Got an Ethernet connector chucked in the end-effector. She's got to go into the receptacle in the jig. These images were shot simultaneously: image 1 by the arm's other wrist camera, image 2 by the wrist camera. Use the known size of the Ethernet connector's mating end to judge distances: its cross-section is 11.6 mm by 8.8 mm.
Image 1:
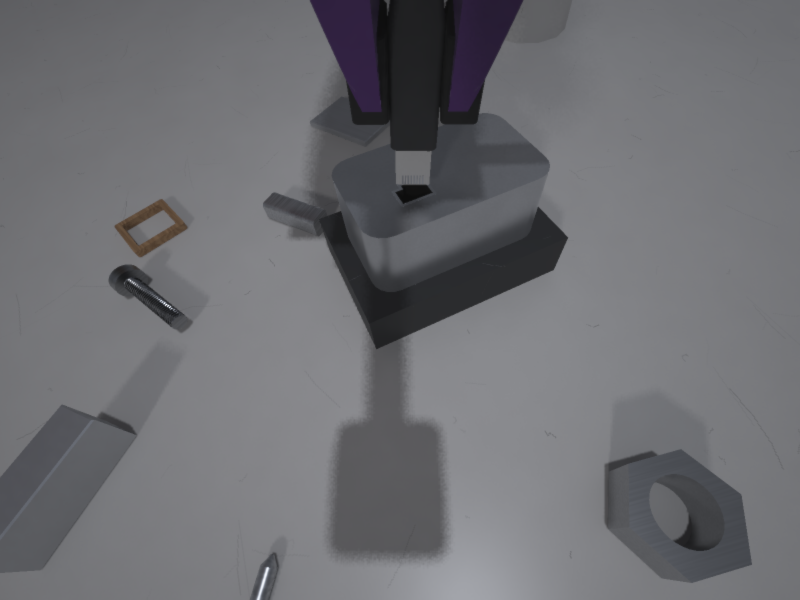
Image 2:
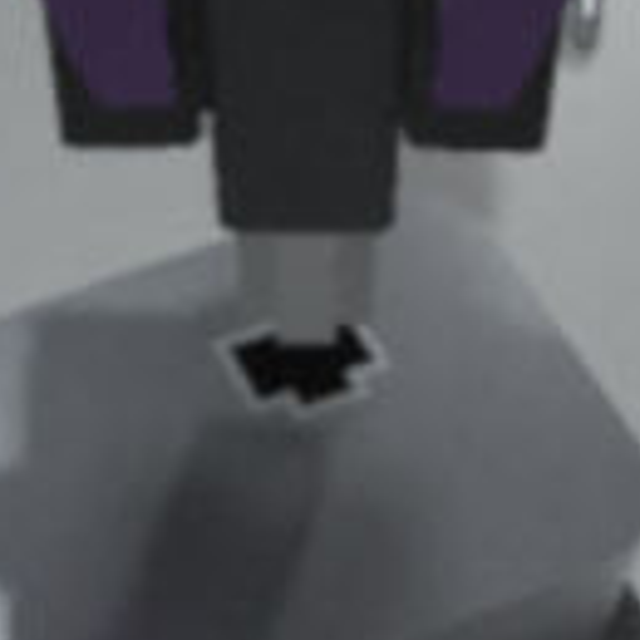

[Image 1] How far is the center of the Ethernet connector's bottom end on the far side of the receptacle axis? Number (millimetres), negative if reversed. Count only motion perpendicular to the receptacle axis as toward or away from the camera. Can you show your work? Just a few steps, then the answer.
Image 1: lower end at [412, 178], receptacle at [413, 192]
Image 2: lower end at [307, 296], receptacle at [301, 354]
Let g be the gap along the axis, d the offset away from image 1's camera, and s the offset to the right in image 1
s ≈ -0.2 mm
In image 1 it looks 4.7 mm out along the axis: 0.75 g + 0.66 d = 4.7
In image 2 it looks 5.3 mm out along the axis: 0.62 g - 0.78 d - 0.08 s = 5.3
Solving: g = 7.2 mm, d = -1.1 mm
=> -1.1

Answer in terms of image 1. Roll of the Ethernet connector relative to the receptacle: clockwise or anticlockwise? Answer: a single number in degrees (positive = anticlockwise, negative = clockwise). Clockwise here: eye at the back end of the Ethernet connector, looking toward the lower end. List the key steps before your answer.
Across its lower end, its midline runs from [396, 178] to [429, 179]
Matched to the receptacle, that would run from [397, 183] to [427, 174]
So it's rolled about 27° clockwise
=> -27

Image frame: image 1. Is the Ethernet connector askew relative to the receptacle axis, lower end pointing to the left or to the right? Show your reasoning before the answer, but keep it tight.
Lower end at [412, 178]
50 mm back along its center line: [416, 11]
If it were straight, that would be at [403, 14]
The difference has a component of 12.8 px to the right
At about 4.09 px/mm, that's 12.8 / 4.09 = 3.1 mm
Its back end leans asin(3.1 / 50) = 4° that way, so its lower end points to the left
=> Left
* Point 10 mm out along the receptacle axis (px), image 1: [412, 170]
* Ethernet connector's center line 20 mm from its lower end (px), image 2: [305, 143]
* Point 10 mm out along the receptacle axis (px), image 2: [307, 285]
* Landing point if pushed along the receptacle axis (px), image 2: [303, 345]
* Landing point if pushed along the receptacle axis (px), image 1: [413, 194]
